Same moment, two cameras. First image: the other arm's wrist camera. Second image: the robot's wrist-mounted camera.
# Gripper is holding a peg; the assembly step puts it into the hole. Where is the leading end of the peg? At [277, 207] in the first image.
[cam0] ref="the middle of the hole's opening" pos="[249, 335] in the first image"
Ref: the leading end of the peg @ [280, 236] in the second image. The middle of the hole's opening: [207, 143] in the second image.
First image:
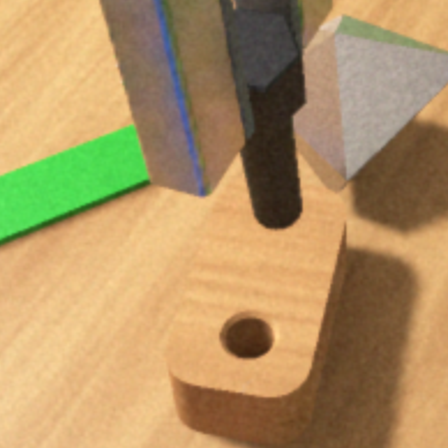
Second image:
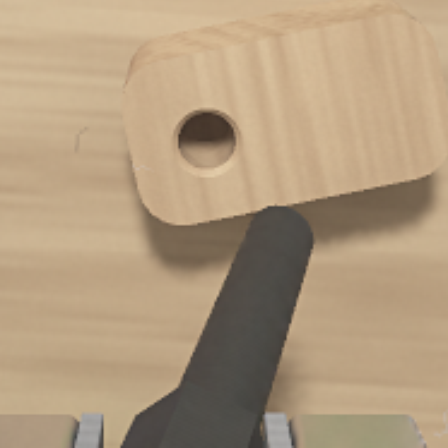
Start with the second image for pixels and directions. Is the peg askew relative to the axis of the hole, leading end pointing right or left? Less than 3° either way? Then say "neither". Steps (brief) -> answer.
Leading end at [280, 236]
30 mm back along its center line: [231, 372]
If it were straight, that would be at [307, 355]
The difference has a component of 78.2 px left
At about 9.08 px/mm, that's 78.2 / 9.08 = 8.6 mm
Its tail end leans asin(8.6 / 30) = 17° that way, so its leading end points right
Final answer: Right
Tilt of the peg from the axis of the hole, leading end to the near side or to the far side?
Near side
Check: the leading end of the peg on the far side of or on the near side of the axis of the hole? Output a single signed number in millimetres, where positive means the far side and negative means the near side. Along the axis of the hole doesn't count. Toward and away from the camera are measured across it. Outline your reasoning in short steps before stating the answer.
The second image: leading end at [280, 236], hole at [207, 143]
The first image: leading end at [277, 207], hole at [249, 335]
Let g be the gap along the axis, d the offset away from the second image's camera, and s the offset to the right in the second image
s ≈ 9.2 mm
In the second image it looks 13.4 mm out along the axis: 0.32 g + 0.94 d - 0.08 s = 13.4
In the first image it looks 23.0 mm out along the axis: 0.56 g - 0.3 d + 0.77 s = 23.0
Solving: g = 30.9 mm, d = 4.5 mm
Final answer: +4.5
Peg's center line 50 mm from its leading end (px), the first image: [254, 68]
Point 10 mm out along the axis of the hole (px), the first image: [246, 306]
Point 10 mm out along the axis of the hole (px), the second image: [208, 163]
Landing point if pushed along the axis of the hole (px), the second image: [263, 159]
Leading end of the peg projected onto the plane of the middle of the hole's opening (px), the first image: [282, 303]
